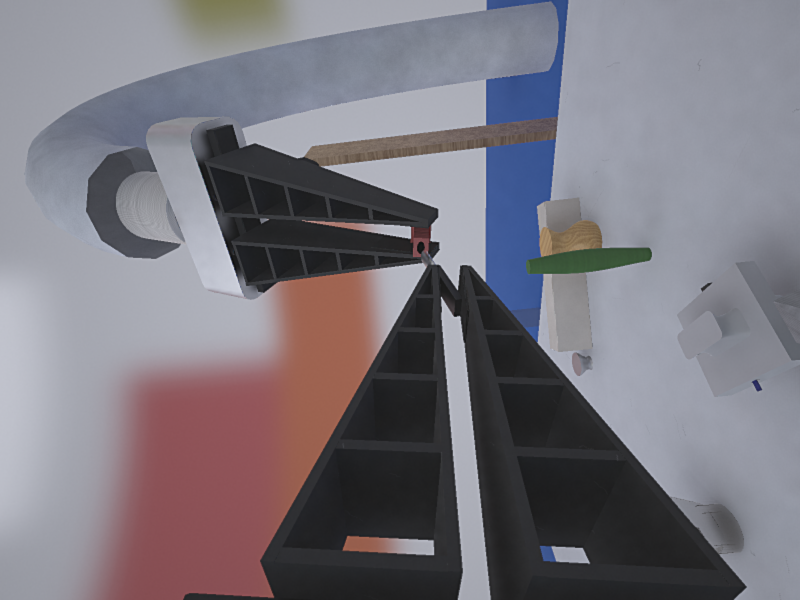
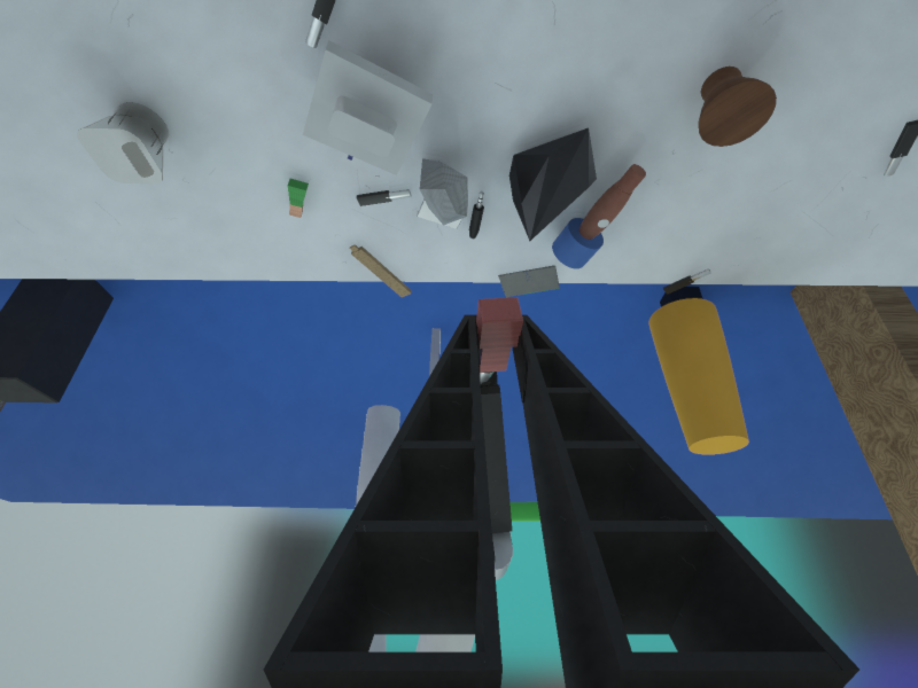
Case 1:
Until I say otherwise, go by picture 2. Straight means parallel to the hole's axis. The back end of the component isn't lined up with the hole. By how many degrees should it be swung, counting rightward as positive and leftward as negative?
+7°
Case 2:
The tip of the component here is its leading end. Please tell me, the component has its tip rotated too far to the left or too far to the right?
Too far to the right.
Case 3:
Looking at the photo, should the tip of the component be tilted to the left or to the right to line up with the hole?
To the left.
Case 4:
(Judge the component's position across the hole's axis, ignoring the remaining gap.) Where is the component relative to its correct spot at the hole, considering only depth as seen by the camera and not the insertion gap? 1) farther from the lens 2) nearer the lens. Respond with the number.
1
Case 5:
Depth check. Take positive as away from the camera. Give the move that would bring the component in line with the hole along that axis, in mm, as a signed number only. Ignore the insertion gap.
-1
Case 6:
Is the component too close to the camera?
No.
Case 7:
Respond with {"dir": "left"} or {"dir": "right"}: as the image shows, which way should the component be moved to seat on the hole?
{"dir": "right"}
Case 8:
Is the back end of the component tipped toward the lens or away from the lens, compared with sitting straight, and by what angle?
Away from the lens, 18°
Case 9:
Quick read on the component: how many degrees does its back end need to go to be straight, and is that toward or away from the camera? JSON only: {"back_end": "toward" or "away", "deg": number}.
{"back_end": "toward", "deg": 18}
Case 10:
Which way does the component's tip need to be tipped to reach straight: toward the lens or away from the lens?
Away from the lens, by 18°.
